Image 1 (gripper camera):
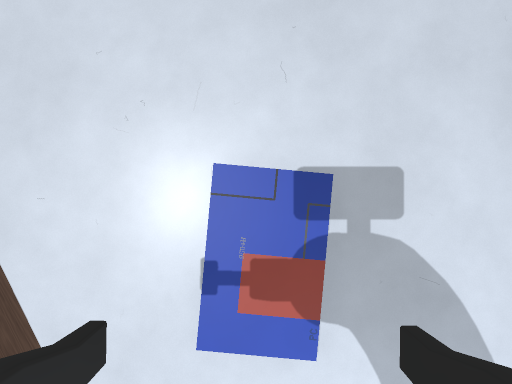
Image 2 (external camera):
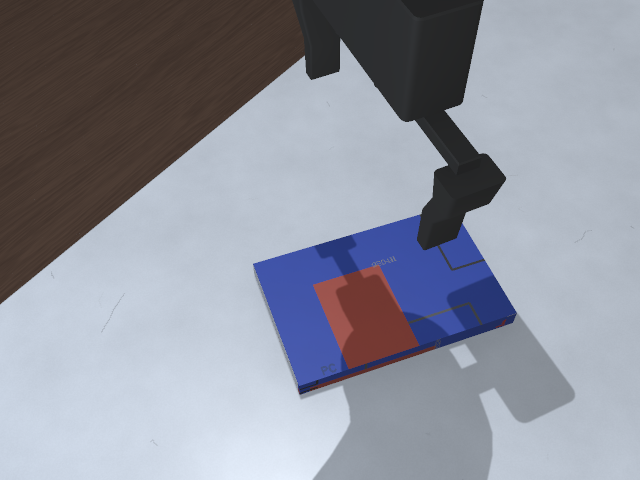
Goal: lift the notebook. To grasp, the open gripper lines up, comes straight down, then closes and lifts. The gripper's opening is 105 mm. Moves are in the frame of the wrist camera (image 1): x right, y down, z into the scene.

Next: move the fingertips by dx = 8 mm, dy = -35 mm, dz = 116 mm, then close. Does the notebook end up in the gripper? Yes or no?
Yes

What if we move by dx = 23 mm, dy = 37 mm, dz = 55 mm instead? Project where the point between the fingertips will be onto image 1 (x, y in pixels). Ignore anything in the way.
(298, 369)

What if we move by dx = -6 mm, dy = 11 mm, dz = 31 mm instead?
(240, 338)

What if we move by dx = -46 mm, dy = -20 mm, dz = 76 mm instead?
(173, 252)

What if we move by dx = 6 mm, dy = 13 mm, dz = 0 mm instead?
(271, 381)
